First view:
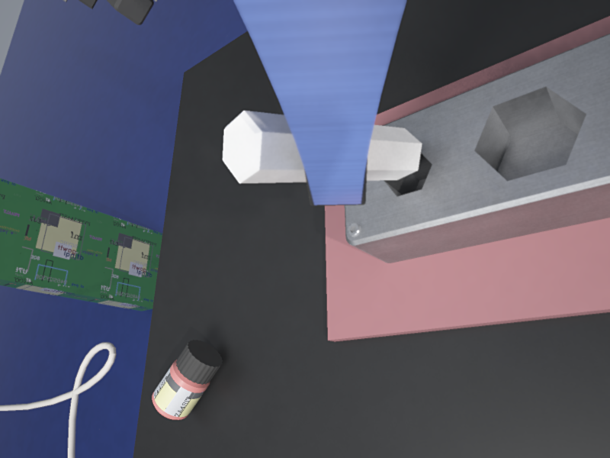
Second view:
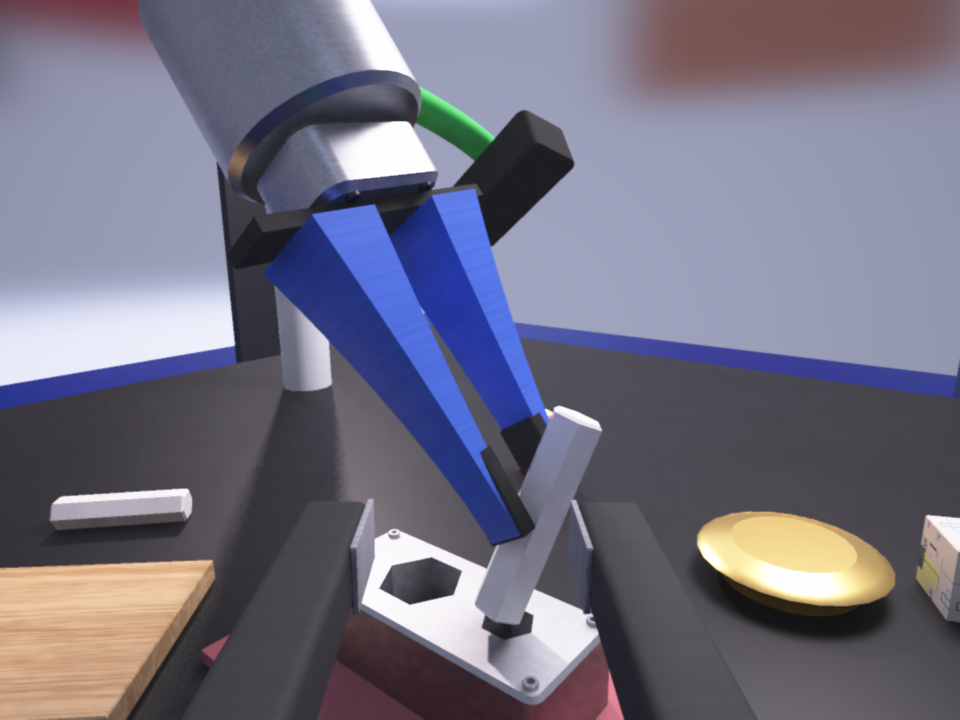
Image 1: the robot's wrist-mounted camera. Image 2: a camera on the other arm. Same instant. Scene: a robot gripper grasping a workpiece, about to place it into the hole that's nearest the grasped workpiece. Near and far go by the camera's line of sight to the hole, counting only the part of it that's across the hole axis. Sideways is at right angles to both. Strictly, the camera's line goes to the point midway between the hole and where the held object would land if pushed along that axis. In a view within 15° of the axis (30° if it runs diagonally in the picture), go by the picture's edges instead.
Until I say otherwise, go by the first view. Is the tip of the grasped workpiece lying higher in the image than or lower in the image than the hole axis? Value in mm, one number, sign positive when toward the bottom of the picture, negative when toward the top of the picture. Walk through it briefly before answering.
Tip at [402, 154], hole at [407, 172]
Gap along the axis ≈ 5.9 mm
Pushed straight in, it lands at [409, 161]
Its miss has a component of 10.4 px toward the top of the picture
Scale that way ≈ 2.74 px/mm
Offset = 10.4 / 2.74 = 3.8 mm
So: -3.8

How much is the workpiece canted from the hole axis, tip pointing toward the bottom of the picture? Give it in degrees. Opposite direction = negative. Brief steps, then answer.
Tip at [402, 154]
50 mm back along its center line: [302, 150]
If it were straight, that would be at [324, 81]
The difference has a component of 65.6 px toward the bottom of the picture
At about 3.52 px/mm, that's 65.6 / 3.52 = 18.6 mm
Its tail end leans asin(18.6 / 50) = 22° that way, so its tip points toward the top of the picture
So: -22

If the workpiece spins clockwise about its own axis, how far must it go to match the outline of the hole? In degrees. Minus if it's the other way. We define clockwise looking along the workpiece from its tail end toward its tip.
2

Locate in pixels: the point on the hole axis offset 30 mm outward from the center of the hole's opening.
[366, 137]

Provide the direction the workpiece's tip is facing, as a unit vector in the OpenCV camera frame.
[0.74, -0.09, 0.67]

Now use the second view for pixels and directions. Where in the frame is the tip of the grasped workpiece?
[496, 610]

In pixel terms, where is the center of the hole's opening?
[508, 621]

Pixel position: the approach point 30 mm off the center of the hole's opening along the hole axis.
[507, 542]

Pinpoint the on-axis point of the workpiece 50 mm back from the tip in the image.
[552, 478]

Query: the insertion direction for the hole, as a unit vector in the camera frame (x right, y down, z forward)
[0.01, 0.98, 0.22]

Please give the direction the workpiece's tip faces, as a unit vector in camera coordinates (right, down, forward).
[-0.37, 0.92, 0.10]

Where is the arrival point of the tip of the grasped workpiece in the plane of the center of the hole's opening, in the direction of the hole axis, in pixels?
[496, 626]
